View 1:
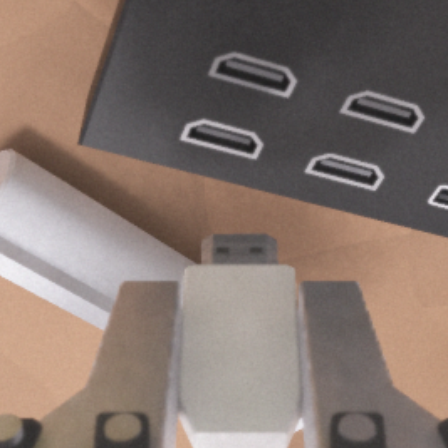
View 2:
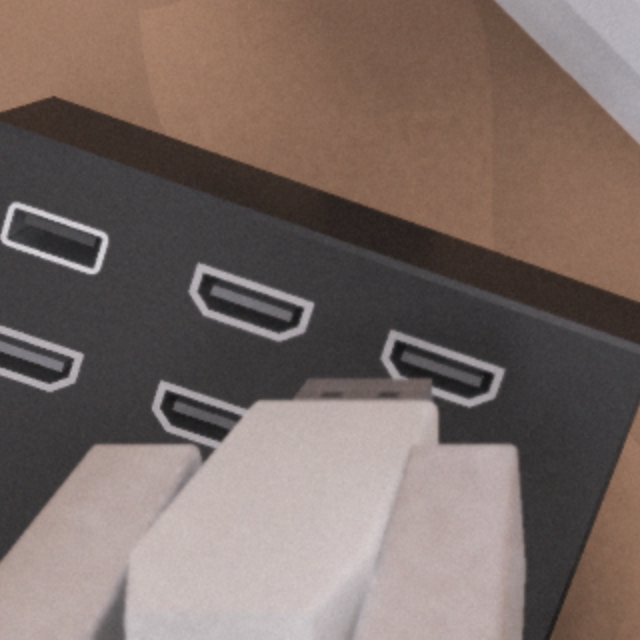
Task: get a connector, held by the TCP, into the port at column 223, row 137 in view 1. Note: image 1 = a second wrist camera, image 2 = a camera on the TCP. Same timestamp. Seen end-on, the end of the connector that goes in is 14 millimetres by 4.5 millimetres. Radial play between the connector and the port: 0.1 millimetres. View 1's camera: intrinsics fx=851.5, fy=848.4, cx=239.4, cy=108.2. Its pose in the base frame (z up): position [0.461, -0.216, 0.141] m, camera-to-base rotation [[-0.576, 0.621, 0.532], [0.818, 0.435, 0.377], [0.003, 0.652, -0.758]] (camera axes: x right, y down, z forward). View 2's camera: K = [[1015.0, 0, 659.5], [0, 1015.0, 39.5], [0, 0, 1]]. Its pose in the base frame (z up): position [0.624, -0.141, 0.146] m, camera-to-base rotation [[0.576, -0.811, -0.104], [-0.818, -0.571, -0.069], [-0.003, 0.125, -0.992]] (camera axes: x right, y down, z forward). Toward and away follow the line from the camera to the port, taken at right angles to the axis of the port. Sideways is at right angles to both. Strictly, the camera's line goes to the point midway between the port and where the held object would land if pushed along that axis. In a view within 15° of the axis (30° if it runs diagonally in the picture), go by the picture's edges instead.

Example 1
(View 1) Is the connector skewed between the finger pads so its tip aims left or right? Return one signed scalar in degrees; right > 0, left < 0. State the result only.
-0.2

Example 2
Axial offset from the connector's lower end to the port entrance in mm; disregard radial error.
21 mm

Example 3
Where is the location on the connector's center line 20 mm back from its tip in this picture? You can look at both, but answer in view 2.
[311, 496]

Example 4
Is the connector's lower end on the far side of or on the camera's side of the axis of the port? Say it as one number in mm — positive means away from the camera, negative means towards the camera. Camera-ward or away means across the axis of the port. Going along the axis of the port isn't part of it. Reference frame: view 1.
7

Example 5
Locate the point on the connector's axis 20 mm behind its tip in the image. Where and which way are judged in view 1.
[239, 331]

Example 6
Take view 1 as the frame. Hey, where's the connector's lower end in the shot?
[239, 240]

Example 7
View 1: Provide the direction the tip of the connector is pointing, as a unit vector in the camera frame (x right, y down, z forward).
[0.00, -0.65, 0.76]

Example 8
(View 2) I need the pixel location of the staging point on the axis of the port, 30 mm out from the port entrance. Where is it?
[378, 499]

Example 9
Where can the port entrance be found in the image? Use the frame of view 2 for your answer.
[440, 371]

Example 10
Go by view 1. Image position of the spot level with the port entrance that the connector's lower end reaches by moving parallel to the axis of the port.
[239, 162]

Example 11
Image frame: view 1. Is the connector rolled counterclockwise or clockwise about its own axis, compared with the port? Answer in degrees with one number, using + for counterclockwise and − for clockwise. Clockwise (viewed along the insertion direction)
20.1

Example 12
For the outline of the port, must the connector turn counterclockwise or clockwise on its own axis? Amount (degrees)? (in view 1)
20.1° clockwise

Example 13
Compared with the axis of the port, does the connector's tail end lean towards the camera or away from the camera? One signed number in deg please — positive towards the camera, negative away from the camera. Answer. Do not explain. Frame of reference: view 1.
0.0

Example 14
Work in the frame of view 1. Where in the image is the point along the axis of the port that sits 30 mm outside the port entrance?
[221, 254]

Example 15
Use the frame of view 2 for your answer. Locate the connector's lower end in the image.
[371, 396]

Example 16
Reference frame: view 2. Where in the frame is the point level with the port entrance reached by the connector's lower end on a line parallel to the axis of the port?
[415, 322]
